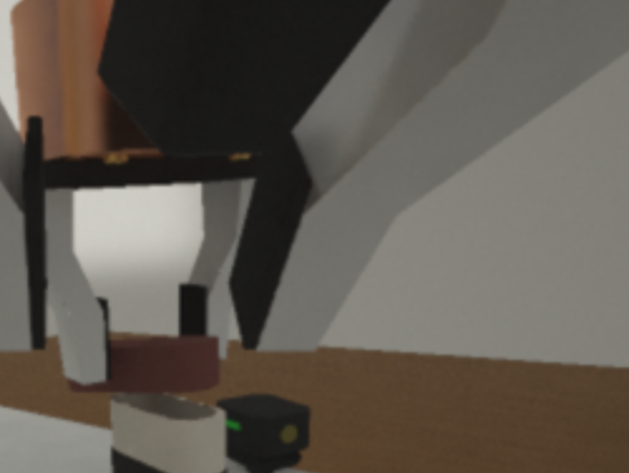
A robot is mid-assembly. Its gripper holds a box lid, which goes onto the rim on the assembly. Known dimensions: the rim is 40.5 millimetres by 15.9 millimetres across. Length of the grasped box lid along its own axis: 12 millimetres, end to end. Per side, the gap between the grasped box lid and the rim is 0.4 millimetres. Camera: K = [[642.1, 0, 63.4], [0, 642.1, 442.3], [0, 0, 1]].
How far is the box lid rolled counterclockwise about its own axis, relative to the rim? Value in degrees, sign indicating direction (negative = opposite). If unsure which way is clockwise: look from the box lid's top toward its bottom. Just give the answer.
27
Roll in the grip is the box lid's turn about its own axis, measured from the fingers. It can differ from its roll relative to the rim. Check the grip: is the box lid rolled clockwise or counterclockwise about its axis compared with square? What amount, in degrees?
31 degrees counterclockwise
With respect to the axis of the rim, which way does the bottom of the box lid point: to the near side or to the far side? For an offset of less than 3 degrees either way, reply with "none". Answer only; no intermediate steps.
Near side
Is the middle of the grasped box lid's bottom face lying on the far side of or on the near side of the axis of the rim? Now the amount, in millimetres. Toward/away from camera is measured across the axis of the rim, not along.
Hard to tell from this view: probably between 7.0 mm to the near side and 5.0 mm to the far side. I'd look again from closer, or from another side.
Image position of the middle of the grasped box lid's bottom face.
(141, 386)
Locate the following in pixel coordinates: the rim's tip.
(163, 404)
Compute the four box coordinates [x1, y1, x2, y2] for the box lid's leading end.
[70, 379, 220, 393]
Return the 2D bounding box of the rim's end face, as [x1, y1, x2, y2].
[110, 389, 224, 422]
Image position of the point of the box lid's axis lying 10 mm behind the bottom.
(138, 350)
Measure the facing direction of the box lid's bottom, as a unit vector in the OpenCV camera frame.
[0.10, 0.96, 0.24]
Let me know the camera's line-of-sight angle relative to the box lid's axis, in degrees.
80
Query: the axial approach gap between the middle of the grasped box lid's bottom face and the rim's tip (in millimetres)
4.7
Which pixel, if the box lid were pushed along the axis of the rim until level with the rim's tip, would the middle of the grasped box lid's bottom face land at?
(142, 402)
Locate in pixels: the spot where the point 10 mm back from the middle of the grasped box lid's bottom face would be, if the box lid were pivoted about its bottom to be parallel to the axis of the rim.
(140, 351)
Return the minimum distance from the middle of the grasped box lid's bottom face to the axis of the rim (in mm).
6.9
